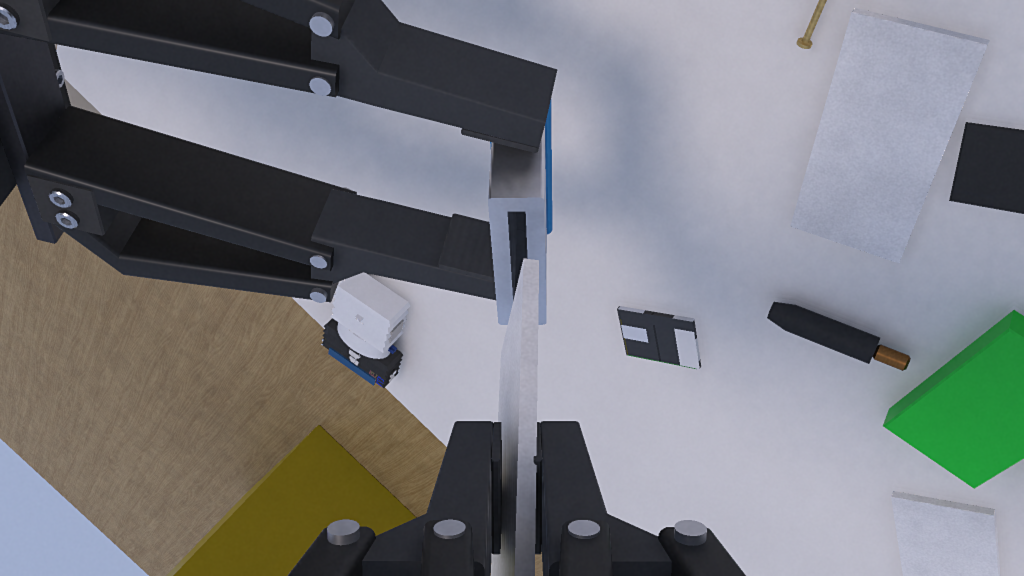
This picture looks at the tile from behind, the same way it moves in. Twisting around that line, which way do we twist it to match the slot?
Counterclockwise.

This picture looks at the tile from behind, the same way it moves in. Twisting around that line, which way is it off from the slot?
Clockwise.

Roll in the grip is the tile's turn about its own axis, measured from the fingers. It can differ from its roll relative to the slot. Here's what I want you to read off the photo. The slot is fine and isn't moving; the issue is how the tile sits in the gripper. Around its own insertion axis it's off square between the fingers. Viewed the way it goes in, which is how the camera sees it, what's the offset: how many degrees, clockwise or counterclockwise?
9 degrees clockwise

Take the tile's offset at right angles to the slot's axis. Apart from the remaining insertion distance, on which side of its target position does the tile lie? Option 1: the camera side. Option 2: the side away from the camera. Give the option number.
2

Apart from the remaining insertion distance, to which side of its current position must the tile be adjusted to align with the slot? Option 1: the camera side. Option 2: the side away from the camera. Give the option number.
1

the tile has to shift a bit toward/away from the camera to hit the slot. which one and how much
toward, 4 mm
